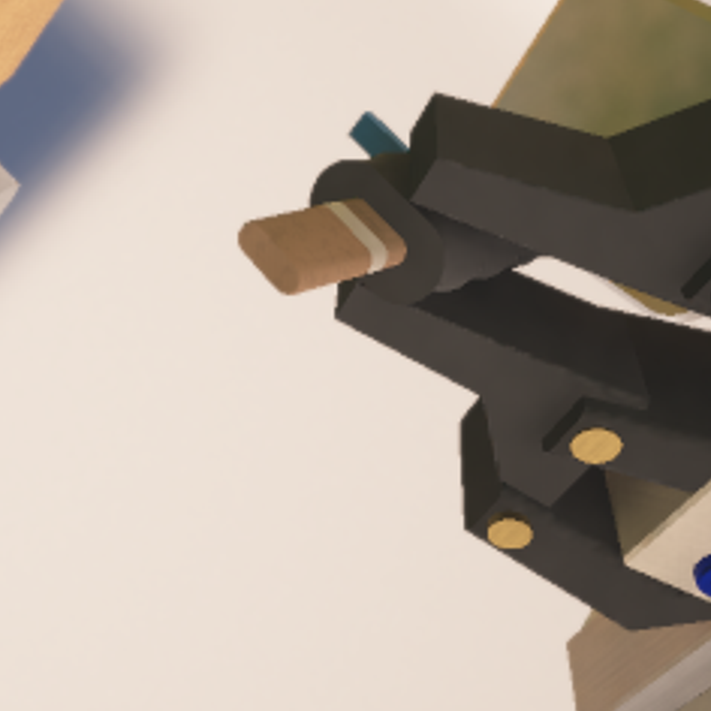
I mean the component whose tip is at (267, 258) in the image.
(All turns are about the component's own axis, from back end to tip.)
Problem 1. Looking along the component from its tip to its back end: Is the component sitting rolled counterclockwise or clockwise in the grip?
clockwise
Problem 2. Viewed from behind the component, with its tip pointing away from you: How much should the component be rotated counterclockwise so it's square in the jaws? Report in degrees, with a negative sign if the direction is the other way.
-8.5
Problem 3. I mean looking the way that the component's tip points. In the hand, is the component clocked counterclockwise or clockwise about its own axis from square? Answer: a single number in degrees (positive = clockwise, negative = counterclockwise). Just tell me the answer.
-8.5
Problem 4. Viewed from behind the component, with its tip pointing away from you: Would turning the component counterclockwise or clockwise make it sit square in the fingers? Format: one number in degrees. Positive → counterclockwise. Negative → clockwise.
-8.5
